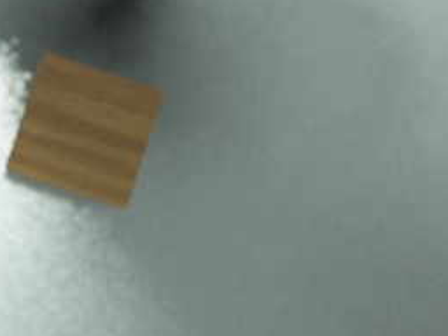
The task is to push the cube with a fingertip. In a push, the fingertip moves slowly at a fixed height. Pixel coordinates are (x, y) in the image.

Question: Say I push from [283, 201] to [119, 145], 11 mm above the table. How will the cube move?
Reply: It slides along with almost no turn.
